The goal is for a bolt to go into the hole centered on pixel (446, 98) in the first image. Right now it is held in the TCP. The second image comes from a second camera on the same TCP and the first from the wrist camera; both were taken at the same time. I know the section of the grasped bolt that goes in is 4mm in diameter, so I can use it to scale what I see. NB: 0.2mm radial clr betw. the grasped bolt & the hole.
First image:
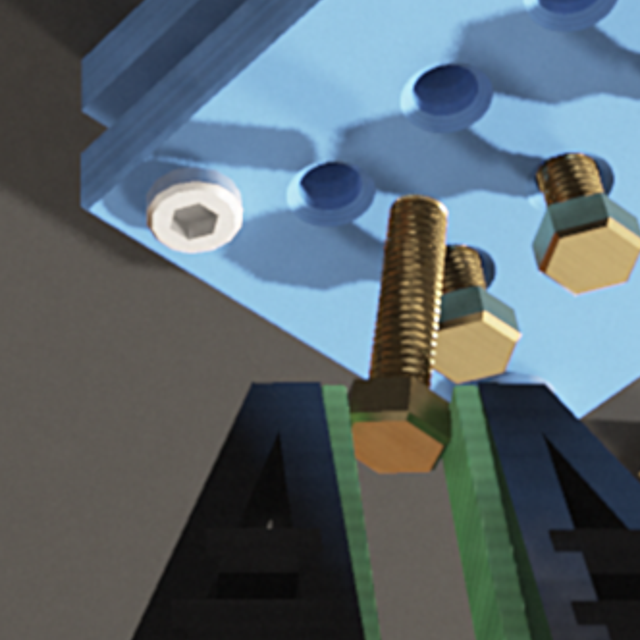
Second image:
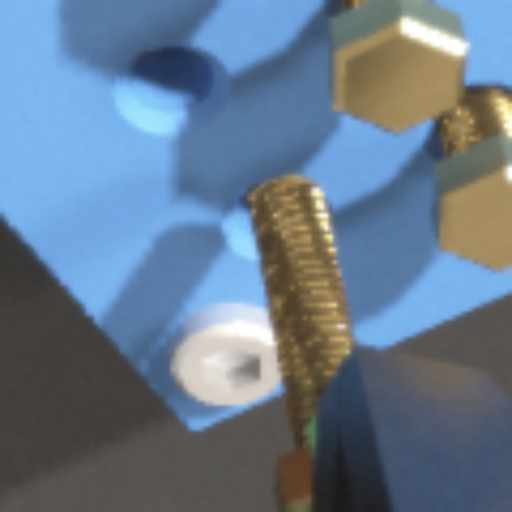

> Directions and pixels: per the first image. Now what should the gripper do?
Tilt the bolt's back end 14° right and 6° toward the camera, pivoting on its tip. Shift the bolt 3.4 mm right and 5.7 mm toward the camera. Then guide it straight in.
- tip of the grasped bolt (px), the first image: (418, 211)
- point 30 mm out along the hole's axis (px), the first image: (529, 450)
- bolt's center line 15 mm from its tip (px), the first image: (397, 401)
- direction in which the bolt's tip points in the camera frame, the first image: [0.20, -0.70, 0.68]
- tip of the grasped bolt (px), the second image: (283, 195)
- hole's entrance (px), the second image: (172, 90)
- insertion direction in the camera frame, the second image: [0.00, -0.60, 0.80]
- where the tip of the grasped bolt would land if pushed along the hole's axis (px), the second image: (275, 142)
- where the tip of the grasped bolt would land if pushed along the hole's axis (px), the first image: (410, 170)
